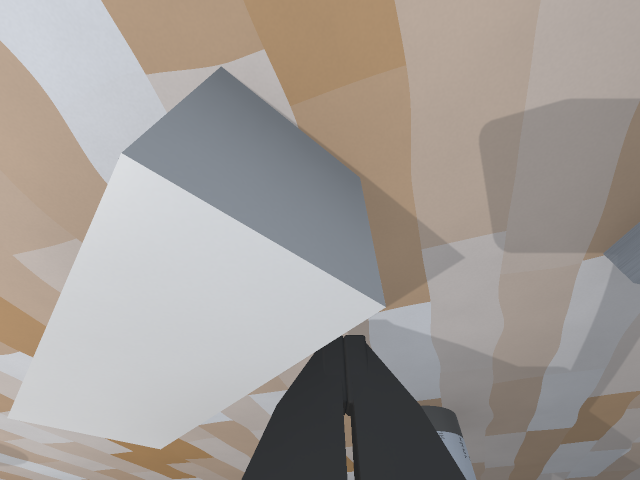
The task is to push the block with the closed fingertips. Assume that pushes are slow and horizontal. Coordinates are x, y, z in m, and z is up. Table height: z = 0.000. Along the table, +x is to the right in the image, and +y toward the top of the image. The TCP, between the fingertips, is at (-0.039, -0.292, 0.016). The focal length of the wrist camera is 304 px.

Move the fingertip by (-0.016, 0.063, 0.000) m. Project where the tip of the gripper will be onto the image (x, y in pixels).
(294, 218)

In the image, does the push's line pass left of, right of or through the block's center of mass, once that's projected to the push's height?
Right of it

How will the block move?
It slides, and turns counterclockwise by about 30° (seen from above).

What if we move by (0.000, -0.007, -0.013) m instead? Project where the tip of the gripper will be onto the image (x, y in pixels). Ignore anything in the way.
(340, 325)

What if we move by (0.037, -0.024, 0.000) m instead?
(420, 370)
